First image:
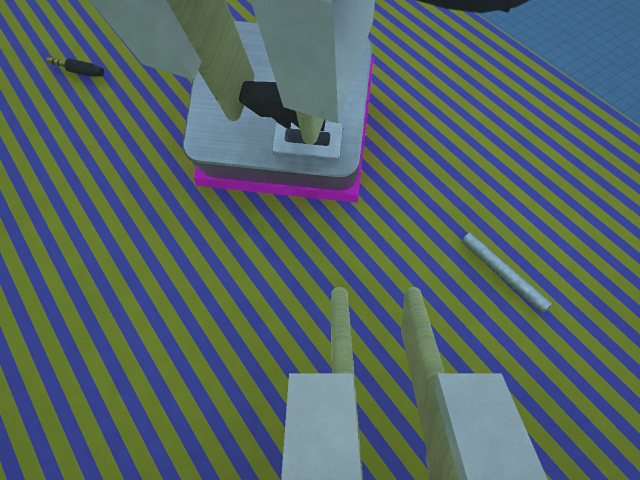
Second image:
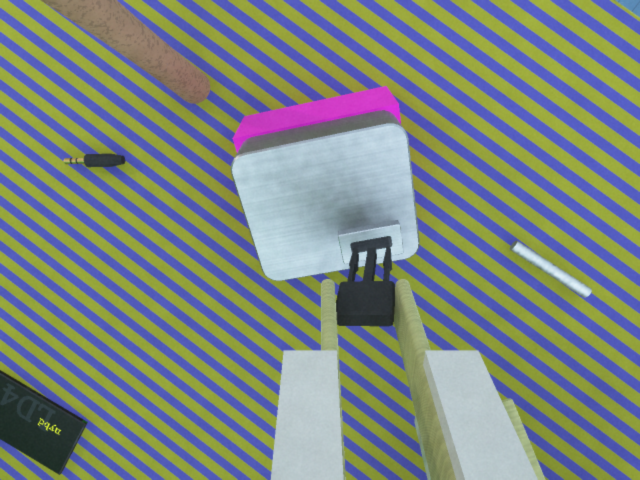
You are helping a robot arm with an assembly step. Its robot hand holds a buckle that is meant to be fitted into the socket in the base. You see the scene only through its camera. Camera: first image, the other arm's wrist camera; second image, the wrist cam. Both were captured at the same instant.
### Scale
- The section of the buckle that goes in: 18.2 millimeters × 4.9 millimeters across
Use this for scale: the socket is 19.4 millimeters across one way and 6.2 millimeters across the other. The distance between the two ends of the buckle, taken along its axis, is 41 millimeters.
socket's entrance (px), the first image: [307, 137]
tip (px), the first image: [305, 124]
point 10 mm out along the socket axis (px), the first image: [305, 129]
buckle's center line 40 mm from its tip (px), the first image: [270, 94]
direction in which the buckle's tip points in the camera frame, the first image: [0.27, 0.04, 0.96]
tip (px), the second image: [372, 251]
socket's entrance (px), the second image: [371, 244]
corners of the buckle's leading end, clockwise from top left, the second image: [353, 247], [390, 246], [391, 255], [355, 256]
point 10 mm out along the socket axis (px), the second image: [373, 255]
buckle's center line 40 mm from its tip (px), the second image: [363, 317]
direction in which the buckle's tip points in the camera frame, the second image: [0.18, -0.60, 0.78]
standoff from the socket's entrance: 9.8 mm
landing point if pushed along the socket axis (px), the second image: [370, 240]
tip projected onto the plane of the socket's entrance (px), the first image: [307, 132]
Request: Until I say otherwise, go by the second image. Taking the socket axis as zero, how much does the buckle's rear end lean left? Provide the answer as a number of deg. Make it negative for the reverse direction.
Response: 12
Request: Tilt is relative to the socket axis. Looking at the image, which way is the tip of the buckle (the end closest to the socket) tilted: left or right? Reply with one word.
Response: right
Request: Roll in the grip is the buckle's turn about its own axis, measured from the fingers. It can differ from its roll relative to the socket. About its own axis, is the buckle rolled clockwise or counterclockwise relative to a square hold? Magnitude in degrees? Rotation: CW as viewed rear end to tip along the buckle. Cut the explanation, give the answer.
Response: counterclockwise, 11 degrees
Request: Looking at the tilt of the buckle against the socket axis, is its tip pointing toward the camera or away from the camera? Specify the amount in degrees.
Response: toward, 6 degrees
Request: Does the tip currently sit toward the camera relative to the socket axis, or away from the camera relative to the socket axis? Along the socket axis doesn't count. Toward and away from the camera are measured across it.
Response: toward
